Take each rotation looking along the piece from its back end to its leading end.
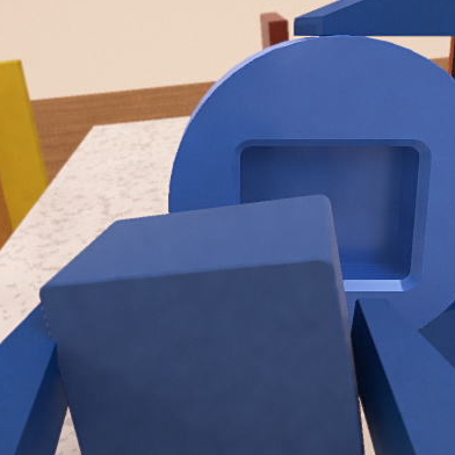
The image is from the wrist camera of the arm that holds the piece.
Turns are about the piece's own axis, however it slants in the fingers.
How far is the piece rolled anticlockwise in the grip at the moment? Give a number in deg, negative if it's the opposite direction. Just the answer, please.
11
